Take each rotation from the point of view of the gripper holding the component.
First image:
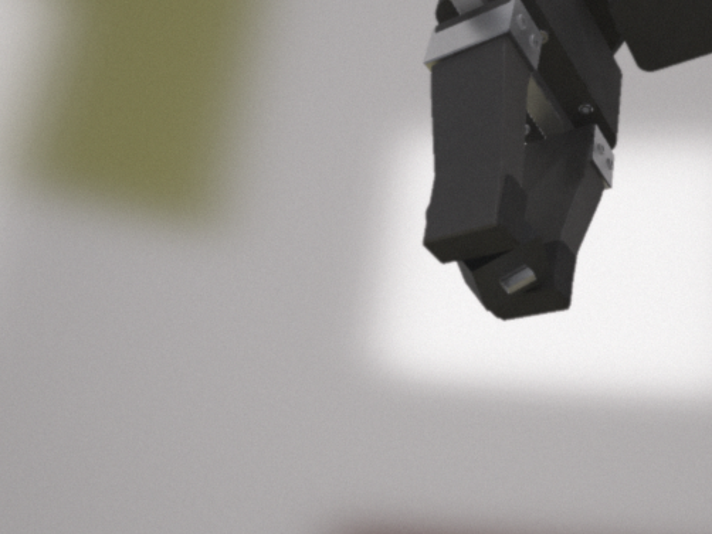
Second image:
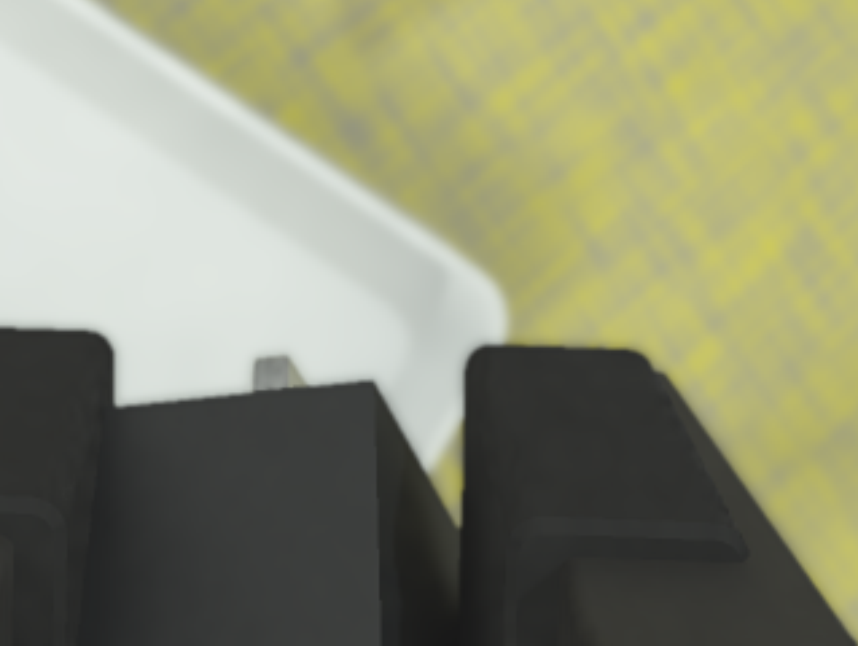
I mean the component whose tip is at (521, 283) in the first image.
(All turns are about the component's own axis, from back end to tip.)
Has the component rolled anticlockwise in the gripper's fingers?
Yes
